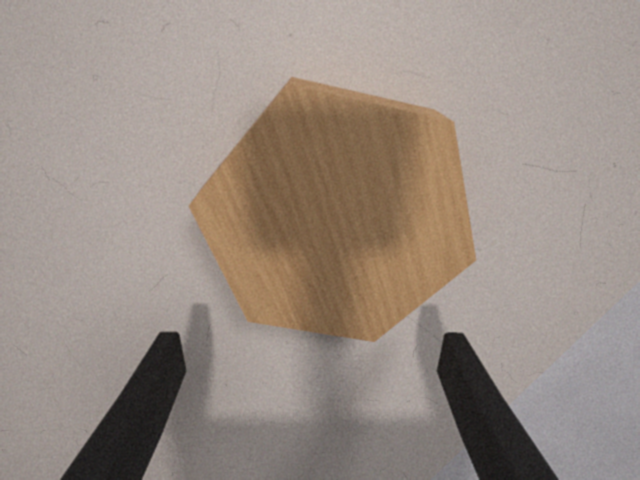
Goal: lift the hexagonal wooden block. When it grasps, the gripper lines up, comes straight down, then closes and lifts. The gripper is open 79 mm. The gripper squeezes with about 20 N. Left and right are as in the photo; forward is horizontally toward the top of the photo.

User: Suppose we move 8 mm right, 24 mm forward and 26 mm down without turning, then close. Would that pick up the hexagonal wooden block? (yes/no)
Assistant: no

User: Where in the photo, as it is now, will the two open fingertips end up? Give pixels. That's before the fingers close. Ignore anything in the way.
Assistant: (218, 245) and (451, 246)
